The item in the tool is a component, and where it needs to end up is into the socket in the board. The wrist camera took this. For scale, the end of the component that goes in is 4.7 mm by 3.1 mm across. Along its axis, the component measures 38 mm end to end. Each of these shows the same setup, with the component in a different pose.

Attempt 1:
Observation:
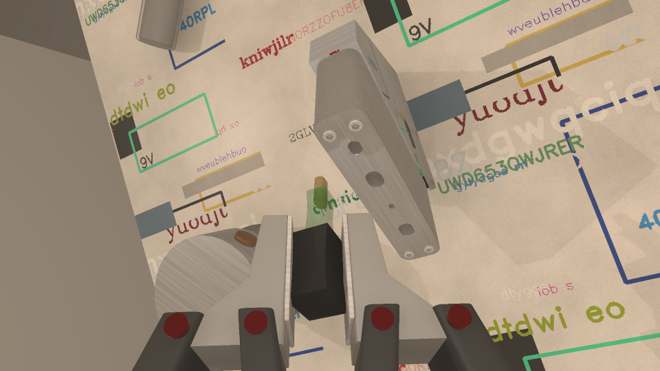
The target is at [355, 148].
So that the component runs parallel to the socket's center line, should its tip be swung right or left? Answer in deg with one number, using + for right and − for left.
-0.3
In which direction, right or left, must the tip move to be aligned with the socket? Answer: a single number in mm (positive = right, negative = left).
10.2
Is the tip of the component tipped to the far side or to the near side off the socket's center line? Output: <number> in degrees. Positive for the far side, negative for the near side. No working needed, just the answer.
-0.1
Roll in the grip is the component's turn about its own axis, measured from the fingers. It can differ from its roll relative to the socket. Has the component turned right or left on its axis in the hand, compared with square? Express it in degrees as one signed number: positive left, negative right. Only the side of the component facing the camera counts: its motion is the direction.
26.1

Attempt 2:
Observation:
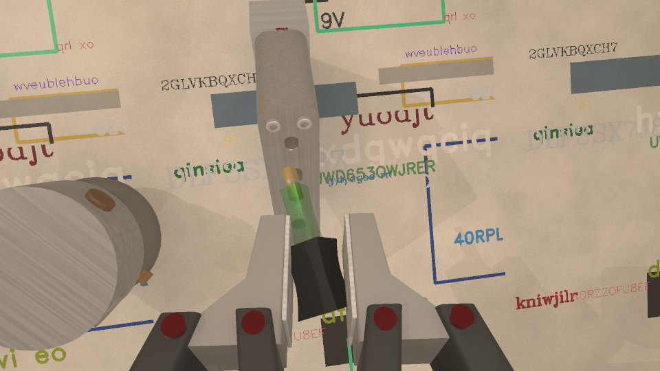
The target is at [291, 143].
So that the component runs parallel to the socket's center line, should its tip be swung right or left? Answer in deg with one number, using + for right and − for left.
9.6
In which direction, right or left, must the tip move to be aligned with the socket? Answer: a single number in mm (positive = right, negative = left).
1.5
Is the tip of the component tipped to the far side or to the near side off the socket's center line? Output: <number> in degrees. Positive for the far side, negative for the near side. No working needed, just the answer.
-17.6
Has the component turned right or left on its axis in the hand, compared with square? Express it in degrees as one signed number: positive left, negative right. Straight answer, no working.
25.6

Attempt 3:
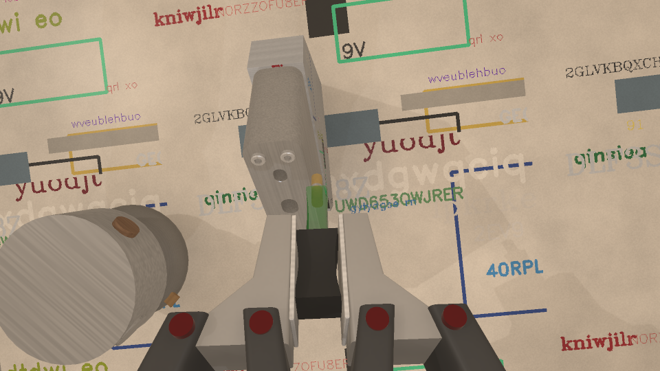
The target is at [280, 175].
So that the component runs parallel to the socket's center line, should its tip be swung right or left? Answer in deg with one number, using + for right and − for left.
-0.3
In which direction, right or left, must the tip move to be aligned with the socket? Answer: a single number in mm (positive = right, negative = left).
-10.6
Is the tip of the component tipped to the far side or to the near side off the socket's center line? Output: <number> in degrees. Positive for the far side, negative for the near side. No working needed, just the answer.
-0.1
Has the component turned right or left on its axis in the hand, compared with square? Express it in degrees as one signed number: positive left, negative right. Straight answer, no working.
3.0

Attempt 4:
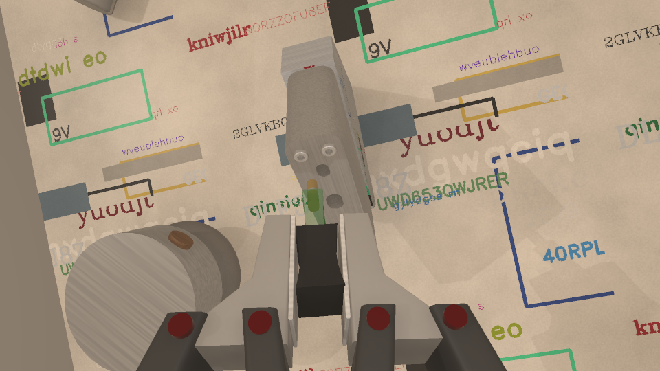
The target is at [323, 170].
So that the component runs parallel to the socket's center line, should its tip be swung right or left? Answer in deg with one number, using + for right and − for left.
2.0
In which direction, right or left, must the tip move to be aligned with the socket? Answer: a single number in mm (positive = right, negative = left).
3.4
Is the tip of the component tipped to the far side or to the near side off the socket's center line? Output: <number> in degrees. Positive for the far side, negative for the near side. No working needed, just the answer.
6.0
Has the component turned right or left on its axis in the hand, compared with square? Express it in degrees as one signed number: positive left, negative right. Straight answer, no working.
0.2

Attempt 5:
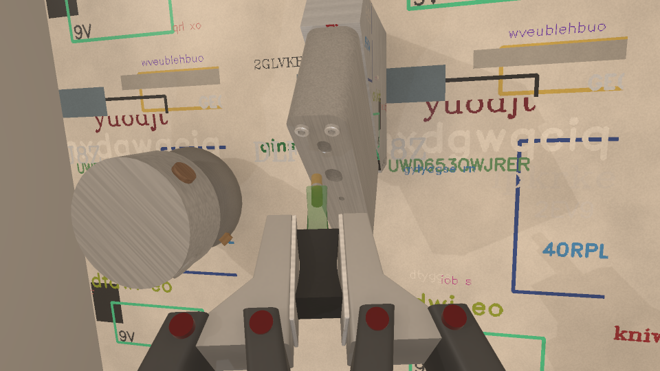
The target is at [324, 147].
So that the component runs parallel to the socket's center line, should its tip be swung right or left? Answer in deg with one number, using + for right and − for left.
8.3
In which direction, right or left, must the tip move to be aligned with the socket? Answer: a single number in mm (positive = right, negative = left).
0.7
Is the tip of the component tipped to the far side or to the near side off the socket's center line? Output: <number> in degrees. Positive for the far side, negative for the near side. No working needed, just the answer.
10.3
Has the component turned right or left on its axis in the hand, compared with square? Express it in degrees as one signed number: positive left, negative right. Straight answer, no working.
0.0

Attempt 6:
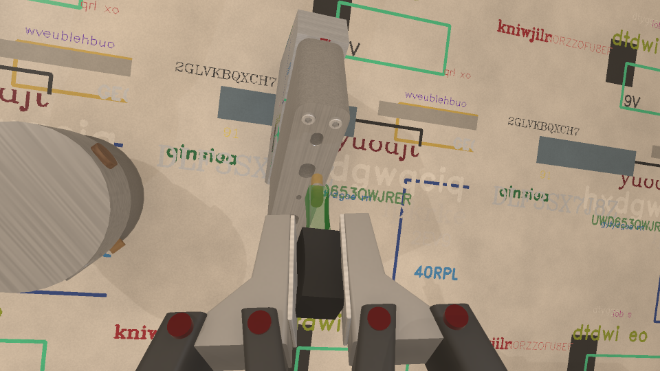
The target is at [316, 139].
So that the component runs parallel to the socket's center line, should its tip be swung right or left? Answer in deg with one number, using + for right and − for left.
0.1
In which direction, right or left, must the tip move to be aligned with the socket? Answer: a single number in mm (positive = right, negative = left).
0.3
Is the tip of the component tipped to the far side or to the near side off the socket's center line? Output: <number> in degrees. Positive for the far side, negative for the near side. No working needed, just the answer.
0.0
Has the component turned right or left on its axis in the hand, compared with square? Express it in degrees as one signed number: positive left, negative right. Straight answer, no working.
-13.2

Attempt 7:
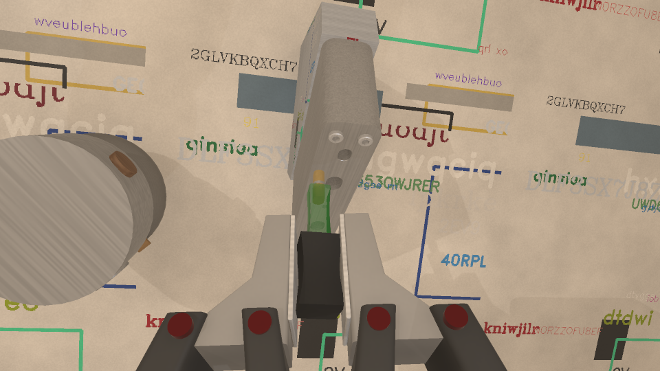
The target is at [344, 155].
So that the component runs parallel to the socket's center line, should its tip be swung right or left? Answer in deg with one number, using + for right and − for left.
-0.1
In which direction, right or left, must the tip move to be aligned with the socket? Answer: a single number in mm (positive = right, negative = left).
7.5
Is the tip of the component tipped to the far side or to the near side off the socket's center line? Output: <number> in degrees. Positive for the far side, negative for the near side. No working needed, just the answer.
0.0
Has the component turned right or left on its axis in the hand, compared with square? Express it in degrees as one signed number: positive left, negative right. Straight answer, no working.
-9.6
